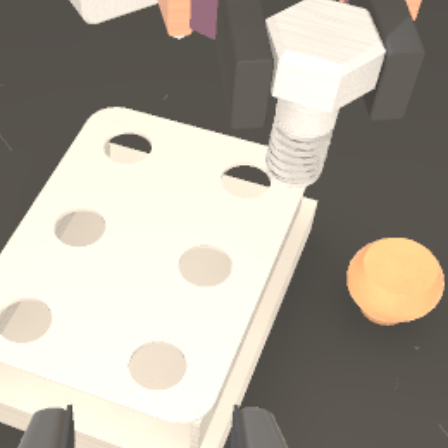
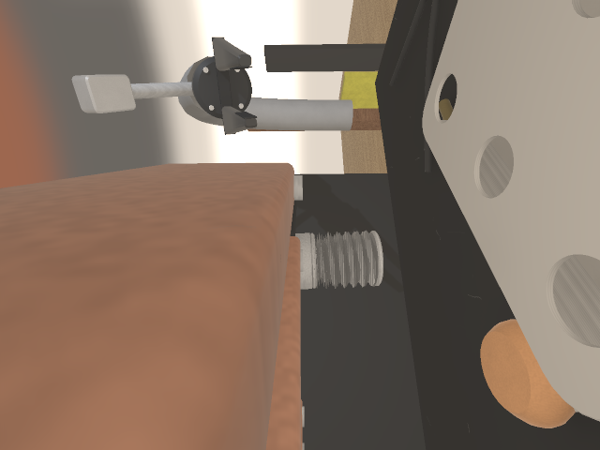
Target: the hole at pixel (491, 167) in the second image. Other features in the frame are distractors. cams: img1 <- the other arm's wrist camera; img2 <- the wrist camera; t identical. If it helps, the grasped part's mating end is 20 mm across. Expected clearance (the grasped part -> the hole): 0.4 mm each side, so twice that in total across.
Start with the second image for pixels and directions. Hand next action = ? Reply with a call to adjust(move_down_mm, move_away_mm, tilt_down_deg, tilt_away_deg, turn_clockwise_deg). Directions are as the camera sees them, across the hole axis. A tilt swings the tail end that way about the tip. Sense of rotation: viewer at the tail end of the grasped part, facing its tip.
adjust(-30.7, -2.2, -2, -1, 0)
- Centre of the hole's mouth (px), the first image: [205, 265]
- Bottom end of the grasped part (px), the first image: [292, 168]
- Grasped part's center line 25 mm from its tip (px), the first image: [307, 109]
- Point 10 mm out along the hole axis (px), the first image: [206, 248]
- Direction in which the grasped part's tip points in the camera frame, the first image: [-0.02, 0.48, 0.88]
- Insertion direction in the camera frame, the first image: [0.02, 0.49, 0.87]
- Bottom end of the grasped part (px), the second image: [376, 258]
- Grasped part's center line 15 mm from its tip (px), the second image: [333, 259]
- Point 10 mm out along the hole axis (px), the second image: [462, 167]
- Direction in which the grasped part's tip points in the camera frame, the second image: [1.00, -0.04, -0.02]
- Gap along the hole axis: 38 mm
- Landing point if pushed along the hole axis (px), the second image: [486, 256]
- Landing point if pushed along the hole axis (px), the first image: [277, 243]
